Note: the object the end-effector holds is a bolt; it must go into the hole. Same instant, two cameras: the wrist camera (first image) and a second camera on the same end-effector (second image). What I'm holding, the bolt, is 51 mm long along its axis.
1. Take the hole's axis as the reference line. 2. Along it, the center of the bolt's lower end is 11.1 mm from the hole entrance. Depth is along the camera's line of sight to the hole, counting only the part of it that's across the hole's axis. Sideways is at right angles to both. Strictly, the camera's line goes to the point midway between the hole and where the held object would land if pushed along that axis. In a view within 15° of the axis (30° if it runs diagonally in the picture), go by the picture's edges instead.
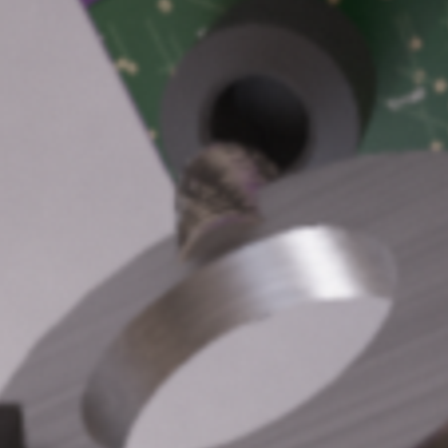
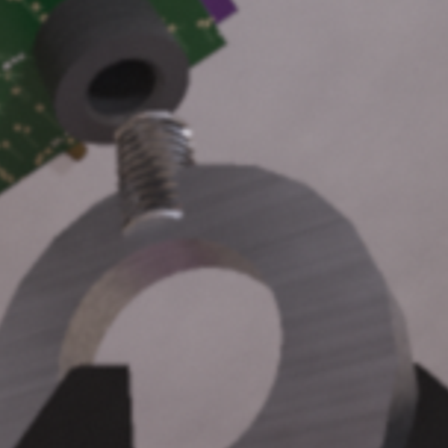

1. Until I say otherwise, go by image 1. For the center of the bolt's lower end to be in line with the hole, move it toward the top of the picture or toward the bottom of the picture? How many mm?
1.7 mm up

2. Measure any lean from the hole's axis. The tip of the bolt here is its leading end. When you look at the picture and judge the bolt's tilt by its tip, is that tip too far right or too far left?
The tip is too far left.
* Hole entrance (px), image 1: (256, 130)
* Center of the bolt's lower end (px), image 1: (227, 193)
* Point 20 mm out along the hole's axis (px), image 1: (202, 216)
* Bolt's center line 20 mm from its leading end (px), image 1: (240, 298)
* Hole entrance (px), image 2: (123, 92)
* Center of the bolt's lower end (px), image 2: (153, 137)
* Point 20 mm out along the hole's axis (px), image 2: (180, 197)
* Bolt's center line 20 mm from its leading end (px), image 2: (167, 272)
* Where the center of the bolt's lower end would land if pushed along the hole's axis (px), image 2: (123, 82)
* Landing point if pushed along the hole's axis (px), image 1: (255, 148)
